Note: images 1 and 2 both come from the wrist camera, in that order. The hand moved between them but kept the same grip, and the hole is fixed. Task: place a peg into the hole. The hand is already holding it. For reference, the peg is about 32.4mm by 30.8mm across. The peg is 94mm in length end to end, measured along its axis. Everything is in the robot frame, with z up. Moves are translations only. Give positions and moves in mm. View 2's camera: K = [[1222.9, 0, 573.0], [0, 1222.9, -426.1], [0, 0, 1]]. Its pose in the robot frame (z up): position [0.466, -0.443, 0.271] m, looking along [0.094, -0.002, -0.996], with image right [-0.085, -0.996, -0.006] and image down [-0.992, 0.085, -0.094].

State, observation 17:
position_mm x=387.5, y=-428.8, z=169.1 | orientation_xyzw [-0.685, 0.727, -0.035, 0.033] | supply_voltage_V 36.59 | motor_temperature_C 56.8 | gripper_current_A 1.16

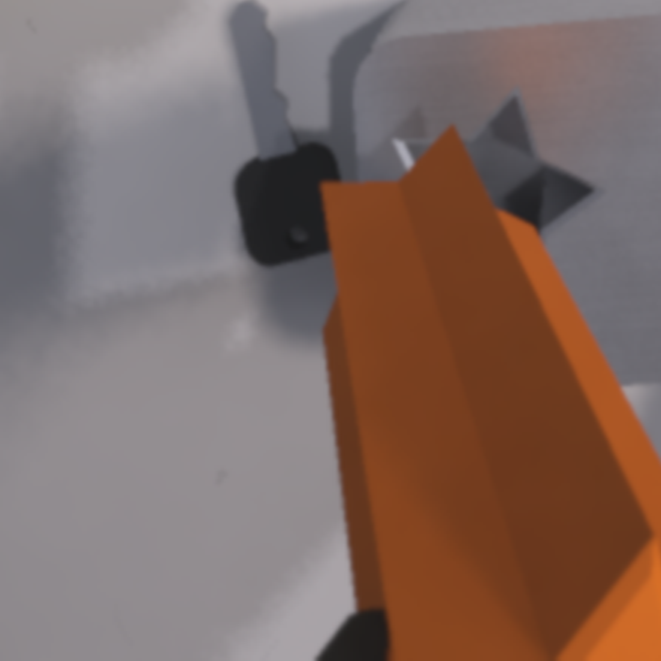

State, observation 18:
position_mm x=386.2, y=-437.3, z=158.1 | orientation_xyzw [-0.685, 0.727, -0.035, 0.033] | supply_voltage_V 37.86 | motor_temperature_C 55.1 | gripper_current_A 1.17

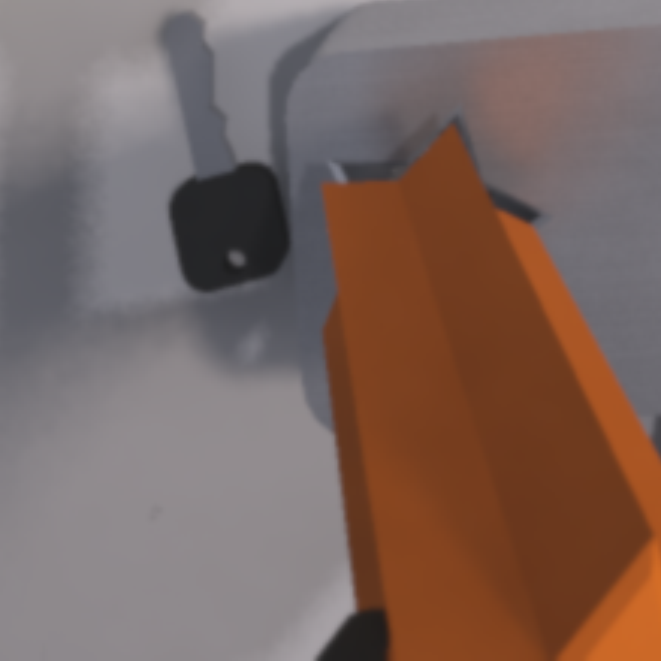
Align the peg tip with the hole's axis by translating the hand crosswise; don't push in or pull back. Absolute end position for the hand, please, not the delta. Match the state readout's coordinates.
x=382.5, y=-437.4, z=158.1
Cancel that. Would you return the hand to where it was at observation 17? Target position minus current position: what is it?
x=1.3, y=8.5, z=11.0
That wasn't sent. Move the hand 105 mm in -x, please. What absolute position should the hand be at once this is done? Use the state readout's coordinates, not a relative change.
x=281.2, y=-437.3, z=158.1
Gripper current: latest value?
1.17 A
